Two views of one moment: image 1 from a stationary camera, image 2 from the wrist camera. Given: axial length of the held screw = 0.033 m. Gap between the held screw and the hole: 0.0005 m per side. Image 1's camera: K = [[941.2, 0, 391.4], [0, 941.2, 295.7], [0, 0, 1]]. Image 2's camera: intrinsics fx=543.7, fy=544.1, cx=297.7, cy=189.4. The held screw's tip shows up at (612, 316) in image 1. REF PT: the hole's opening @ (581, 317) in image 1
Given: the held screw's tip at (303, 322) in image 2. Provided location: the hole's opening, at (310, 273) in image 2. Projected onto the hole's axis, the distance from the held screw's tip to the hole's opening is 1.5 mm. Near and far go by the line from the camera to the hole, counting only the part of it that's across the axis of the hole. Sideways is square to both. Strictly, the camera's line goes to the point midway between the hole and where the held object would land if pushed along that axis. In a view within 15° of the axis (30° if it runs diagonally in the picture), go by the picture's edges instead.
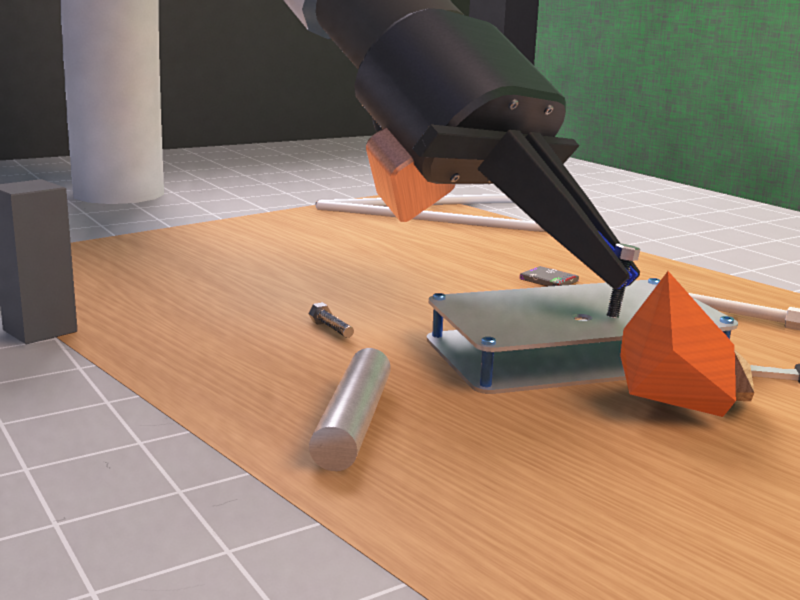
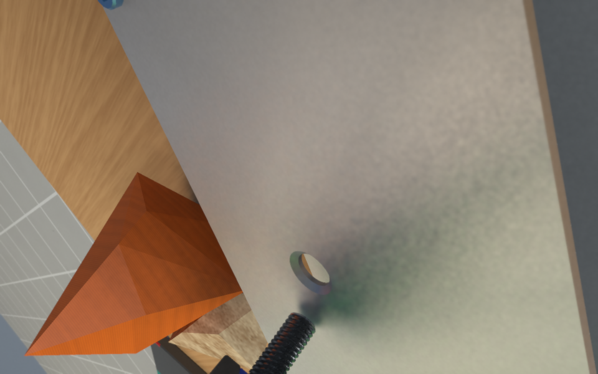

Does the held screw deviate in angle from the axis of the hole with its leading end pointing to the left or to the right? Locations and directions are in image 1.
left
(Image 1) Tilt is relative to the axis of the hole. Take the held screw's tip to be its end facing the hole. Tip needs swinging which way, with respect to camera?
Away from the camera.
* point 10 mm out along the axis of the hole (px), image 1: (583, 296)
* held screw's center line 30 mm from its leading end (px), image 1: (627, 251)
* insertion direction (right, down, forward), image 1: [-0.03, 0.95, 0.31]
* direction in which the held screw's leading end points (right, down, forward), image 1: [-0.16, 0.96, 0.23]
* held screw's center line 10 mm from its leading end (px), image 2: (273, 364)
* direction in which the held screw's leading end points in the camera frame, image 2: [0.55, -0.65, 0.53]
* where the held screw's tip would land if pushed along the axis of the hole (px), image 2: (308, 316)
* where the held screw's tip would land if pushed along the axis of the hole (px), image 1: (612, 319)
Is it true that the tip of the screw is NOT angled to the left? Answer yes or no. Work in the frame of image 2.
no
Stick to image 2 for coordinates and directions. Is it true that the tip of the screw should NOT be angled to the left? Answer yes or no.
yes
